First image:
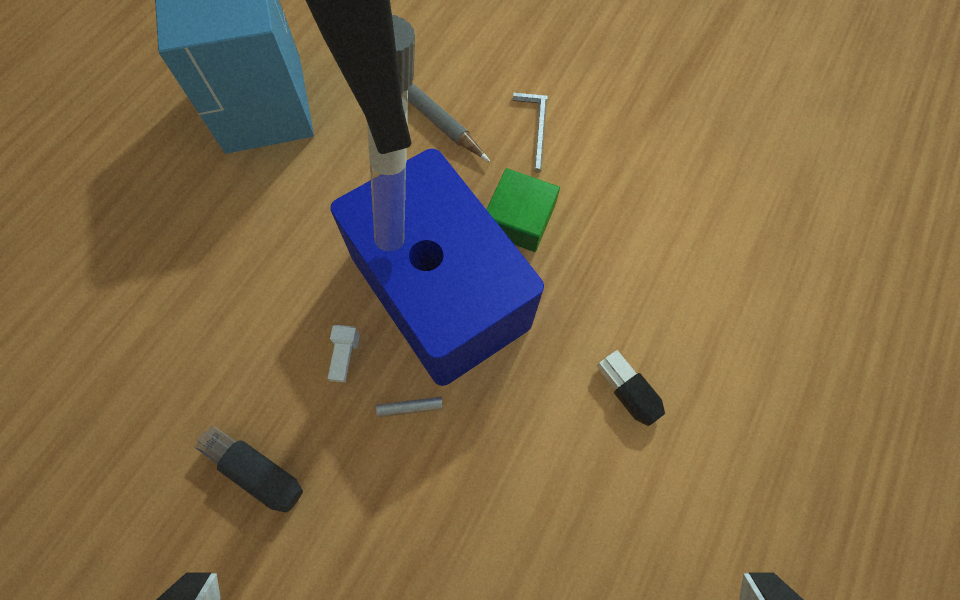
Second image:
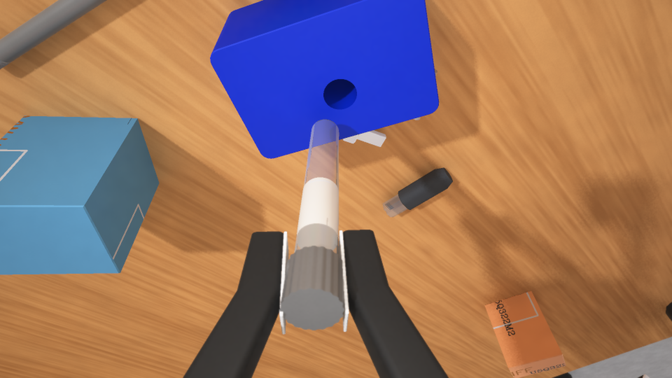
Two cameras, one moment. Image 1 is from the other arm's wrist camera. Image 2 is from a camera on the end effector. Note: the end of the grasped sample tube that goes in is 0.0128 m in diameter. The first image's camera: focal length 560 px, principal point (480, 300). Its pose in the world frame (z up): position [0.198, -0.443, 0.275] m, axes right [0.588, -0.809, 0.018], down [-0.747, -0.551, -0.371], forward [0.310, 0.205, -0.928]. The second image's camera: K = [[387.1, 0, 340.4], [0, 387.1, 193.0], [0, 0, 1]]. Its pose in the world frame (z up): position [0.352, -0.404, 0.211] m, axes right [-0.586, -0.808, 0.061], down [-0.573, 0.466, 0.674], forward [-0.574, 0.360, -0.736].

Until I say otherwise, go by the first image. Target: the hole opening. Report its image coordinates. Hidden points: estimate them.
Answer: (426, 255)
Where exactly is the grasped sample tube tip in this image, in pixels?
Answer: (389, 240)
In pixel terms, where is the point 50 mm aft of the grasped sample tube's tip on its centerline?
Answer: (388, 162)
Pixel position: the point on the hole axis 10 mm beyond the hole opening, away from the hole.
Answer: (424, 245)
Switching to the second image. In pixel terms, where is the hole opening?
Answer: (340, 94)
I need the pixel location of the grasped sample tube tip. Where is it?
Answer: (325, 131)
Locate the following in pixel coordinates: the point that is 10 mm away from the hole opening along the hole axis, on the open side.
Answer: (341, 105)
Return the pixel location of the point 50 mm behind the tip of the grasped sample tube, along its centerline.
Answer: (320, 191)
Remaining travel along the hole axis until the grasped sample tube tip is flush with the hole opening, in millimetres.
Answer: 8.8 mm
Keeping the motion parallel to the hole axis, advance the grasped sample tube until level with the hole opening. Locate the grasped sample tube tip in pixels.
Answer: (324, 121)
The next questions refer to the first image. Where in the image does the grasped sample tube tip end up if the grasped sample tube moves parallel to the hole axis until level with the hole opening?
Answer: (391, 249)
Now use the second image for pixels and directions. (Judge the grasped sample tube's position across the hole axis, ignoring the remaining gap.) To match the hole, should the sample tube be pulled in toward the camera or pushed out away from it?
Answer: Pulled in
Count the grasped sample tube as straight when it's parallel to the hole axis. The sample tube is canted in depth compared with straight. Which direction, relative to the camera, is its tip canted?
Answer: Away from the camera
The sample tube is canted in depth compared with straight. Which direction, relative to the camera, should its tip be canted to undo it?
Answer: Toward the camera
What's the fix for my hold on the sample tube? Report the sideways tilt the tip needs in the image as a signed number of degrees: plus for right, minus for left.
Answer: -2.9°
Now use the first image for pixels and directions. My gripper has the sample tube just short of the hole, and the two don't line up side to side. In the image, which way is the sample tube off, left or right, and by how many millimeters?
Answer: Left, 14.3 mm
